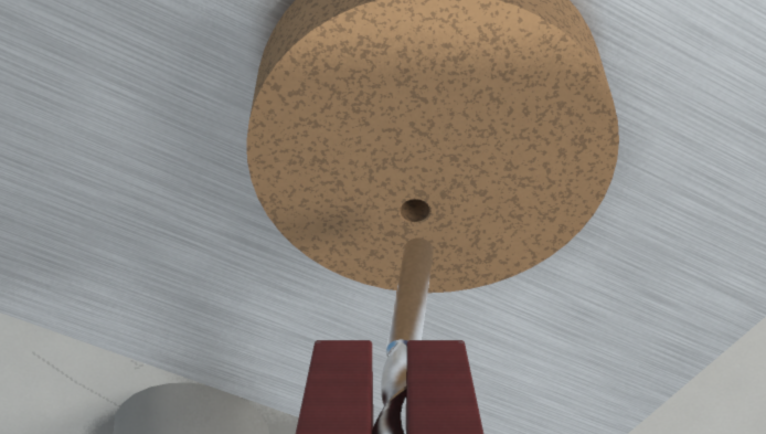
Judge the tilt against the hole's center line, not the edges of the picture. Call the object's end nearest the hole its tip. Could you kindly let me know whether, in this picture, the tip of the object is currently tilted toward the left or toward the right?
The tip is tilted toward the right.
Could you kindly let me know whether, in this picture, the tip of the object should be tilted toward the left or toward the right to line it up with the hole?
The tip should be tilted toward the left.
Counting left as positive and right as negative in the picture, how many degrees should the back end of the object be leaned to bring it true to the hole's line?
-6°
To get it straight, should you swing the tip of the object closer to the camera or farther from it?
closer
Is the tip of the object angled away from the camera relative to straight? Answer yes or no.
yes
